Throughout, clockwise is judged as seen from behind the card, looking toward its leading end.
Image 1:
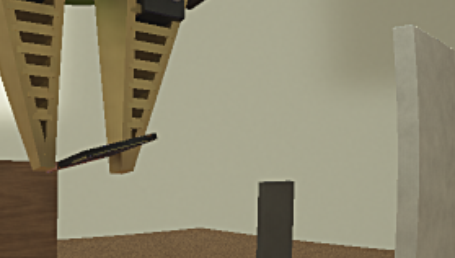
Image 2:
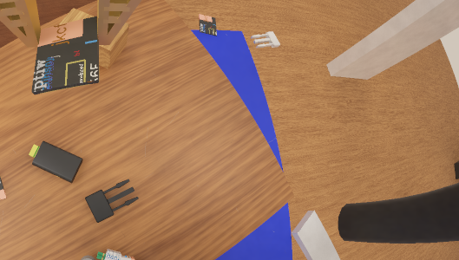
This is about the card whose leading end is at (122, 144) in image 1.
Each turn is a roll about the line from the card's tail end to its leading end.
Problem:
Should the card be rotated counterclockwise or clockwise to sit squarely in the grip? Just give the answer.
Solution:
Counterclockwise
